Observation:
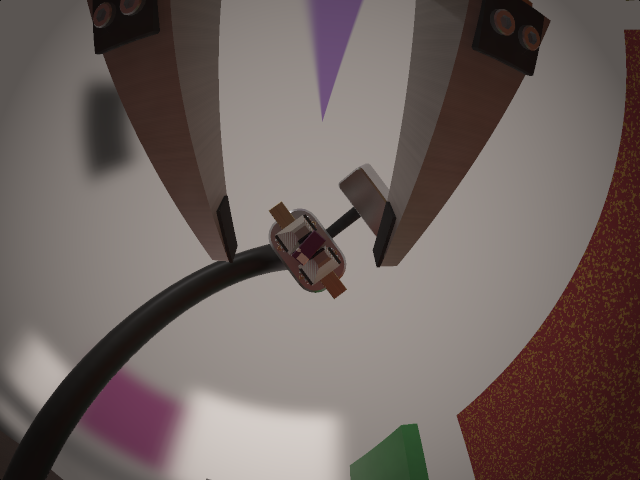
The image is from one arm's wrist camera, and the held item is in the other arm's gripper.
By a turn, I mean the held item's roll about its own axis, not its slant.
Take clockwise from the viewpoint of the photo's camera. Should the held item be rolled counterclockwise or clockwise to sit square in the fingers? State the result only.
clockwise

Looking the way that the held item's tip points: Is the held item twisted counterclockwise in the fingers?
no

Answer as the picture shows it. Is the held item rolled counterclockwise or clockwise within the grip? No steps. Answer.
counterclockwise
